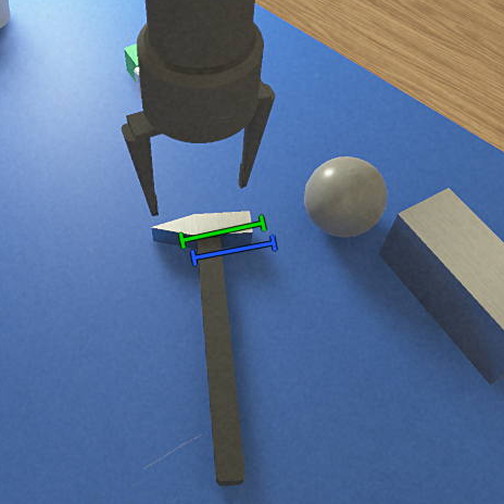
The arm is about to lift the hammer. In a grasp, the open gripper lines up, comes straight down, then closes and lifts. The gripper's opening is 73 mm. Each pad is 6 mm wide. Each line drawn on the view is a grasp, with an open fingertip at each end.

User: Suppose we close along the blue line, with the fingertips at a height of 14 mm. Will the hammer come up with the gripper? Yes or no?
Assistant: Yes
